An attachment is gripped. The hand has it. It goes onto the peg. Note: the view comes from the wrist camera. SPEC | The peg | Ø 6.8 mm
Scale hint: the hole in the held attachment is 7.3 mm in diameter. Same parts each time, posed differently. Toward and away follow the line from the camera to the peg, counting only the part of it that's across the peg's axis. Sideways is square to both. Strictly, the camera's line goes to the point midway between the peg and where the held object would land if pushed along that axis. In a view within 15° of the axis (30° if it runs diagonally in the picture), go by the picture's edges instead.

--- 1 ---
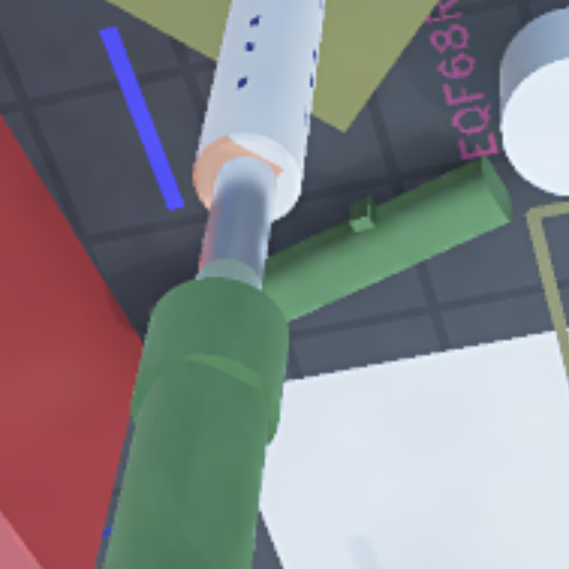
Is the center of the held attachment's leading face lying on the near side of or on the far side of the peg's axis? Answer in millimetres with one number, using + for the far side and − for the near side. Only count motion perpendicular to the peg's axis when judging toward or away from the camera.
0.0

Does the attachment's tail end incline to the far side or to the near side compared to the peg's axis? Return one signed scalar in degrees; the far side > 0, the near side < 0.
0

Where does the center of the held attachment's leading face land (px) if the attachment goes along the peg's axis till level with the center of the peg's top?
[228, 285]

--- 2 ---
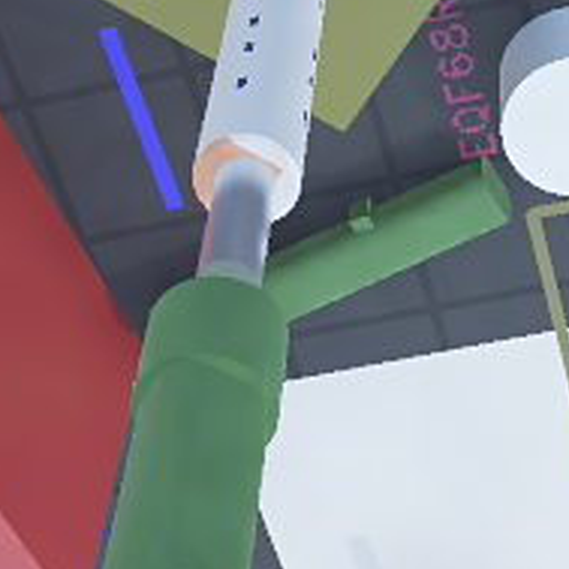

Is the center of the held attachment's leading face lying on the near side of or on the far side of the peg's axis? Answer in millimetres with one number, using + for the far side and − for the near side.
+0.1

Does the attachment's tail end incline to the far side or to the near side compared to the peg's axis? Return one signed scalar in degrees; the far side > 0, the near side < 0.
0

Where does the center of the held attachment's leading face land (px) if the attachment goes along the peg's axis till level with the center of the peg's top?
[227, 287]

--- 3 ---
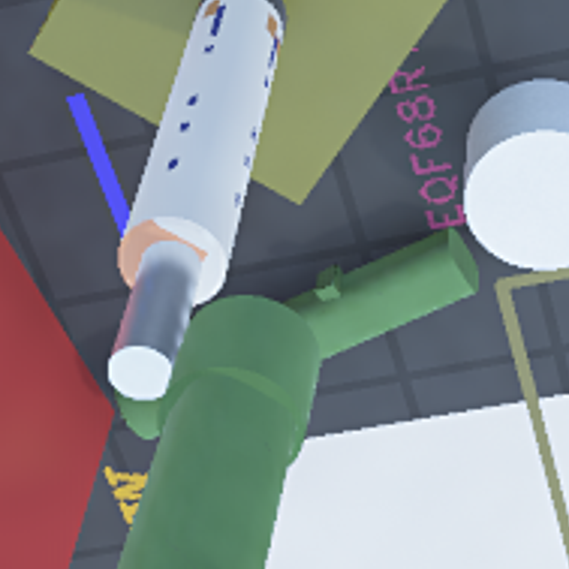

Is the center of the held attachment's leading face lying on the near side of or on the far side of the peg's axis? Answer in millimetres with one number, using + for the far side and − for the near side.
-7.2

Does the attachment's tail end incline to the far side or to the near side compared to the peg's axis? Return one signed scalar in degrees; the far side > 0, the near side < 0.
-1

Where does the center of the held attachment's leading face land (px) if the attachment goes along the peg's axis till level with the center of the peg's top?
[254, 342]

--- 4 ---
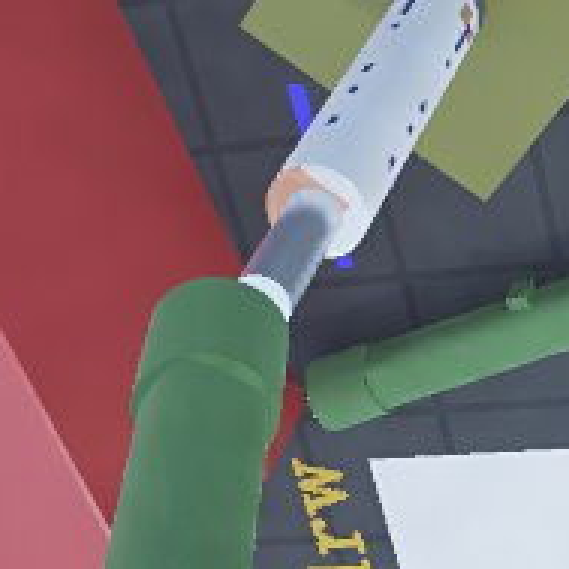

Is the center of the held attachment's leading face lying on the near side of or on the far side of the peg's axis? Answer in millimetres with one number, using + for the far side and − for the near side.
-2.3

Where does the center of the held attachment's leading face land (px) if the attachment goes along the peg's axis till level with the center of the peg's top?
[254, 278]
